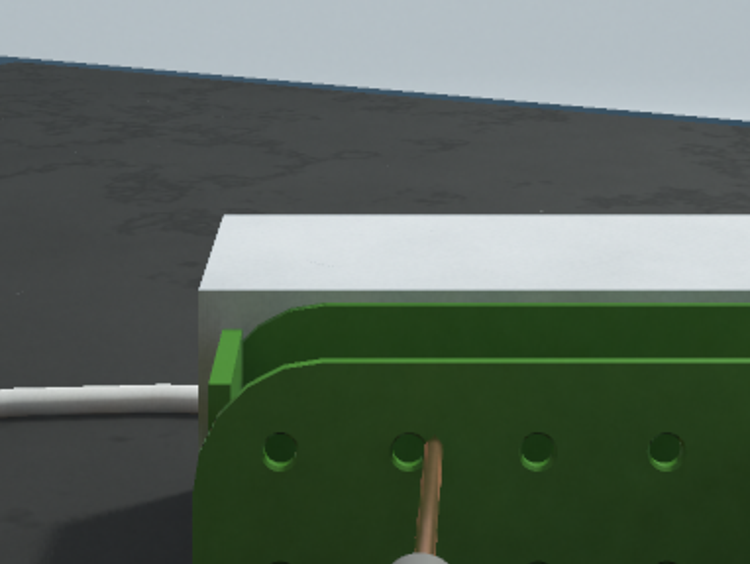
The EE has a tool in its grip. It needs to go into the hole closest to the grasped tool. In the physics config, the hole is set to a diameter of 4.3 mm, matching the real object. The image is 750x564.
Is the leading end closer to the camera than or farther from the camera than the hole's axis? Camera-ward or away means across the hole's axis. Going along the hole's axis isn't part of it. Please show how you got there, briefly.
Leading end at [434, 435], hole at [409, 451]
Gap along the axis ≈ 0.2 mm
Pushed straight in, it lands at [434, 435]
Its miss has a component of 12.6 px closer to the camera
Scale that way ≈ 7.48 px/mm
Offset = 12.6 / 7.48 = 1.7 mm
Answer: closer
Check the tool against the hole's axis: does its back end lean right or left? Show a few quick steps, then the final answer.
Leading end at [434, 435]
30 mm back along its center line: [425, 548]
If it were straight, that would be at [451, 536]
The difference has a component of 28.1 px left
At about 8.8 px/mm, that's 28.1 / 8.8 = 3.2 mm
Its back end leans asin(3.2 / 30) = 6° that way, so its leading end points right
Answer: left
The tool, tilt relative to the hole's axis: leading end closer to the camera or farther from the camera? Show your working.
If it were straight, the tool would be seen about 21° from end-on
It's seen about 24° from end-on
Its back end leans 24 - 21 = 3° farther from the camera, so its leading end points closer to the camera
Answer: closer
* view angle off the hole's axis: 21 deg
